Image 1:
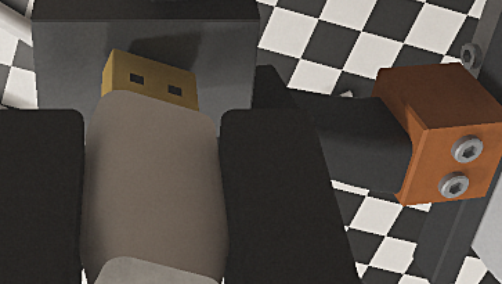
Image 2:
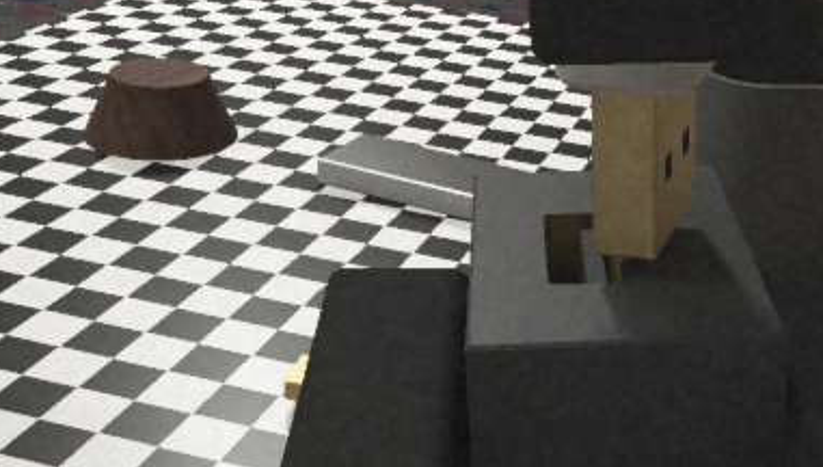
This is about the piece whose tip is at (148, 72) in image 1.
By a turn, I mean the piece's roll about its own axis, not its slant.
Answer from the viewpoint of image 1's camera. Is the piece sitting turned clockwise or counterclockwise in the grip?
clockwise
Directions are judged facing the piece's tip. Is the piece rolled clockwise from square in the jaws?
no
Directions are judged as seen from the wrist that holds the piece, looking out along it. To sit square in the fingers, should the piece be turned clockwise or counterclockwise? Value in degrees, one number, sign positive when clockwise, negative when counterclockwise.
-20.4
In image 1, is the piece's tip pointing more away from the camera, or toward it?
away
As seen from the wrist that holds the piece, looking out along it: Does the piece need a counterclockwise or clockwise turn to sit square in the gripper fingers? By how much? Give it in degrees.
counterclockwise, 20.4°
